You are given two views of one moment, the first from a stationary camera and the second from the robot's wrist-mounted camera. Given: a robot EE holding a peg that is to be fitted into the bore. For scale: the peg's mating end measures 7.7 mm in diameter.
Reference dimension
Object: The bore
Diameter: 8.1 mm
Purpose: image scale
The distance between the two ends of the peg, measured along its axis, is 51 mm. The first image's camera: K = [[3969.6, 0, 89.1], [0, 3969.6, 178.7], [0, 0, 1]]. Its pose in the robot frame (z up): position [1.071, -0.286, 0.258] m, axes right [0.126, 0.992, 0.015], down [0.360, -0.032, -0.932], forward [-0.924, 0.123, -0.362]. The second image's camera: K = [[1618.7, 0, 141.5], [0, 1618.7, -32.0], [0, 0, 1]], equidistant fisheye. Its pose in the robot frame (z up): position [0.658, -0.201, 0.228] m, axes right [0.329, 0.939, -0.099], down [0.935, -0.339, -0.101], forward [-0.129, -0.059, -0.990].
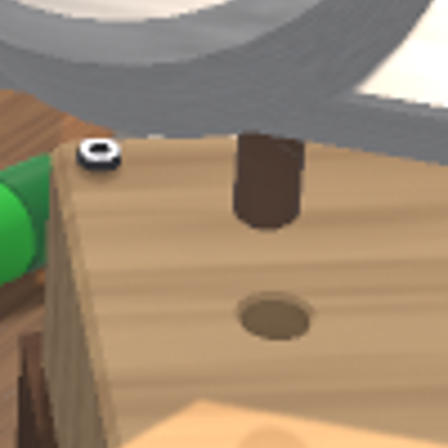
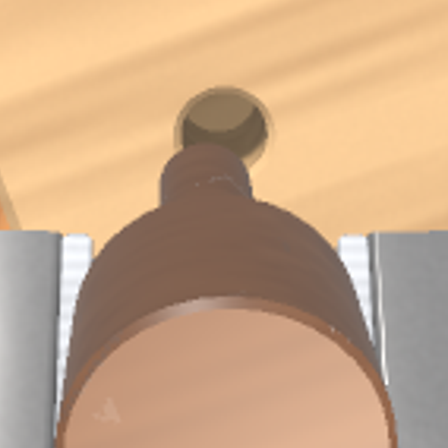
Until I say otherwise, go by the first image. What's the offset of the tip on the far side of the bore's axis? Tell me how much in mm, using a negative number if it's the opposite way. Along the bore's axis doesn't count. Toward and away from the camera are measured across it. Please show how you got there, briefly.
The first image: tip at [265, 215], bore at [275, 315]
The second image: tip at [204, 183], bore at [224, 136]
Let g be the gap along the axis, d the offset away from the first image's camera, and s the offset to the right in the first image
s ≈ -2.2 mm
In the first image it looks 11.2 mm out along the axis: 0.8 g + 0.59 d = 11.2
In the second image it looks 3.7 mm out along the axis: 0.23 g - 0.97 d = 3.7
Solving: g = 14.3 mm, d = -0.4 mm
So: -0.4

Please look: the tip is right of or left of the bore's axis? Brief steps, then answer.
Tip at [265, 215], bore at [275, 315]
Gap along the axis ≈ 14.3 mm
Pushed straight in, it lands at [256, 316]
Its miss has a component of 18.9 px left
Scale that way ≈ 8.67 px/mm
Offset = 18.9 / 8.67 = 2.2 mm
So: left

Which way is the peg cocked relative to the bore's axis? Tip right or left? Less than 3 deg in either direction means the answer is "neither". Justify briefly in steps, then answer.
Tip at [265, 215]
10 mm back along its center line: [271, 144]
If it were straight, that would be at [271, 142]
The difference has a component of 0.1 px left
At about 8.94 px/mm, that's 0.1 / 8.94 = 0.0 mm
Its rear end leans asin(0.0 / 10) = 0° that way
So: neither
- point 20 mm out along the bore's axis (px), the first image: [288, 173]
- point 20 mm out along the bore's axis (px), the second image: [232, 192]
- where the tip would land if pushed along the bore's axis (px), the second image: [201, 145]

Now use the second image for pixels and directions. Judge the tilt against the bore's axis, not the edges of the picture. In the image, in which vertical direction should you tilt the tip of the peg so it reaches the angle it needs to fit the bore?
Down

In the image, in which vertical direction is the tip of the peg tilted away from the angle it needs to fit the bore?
Up
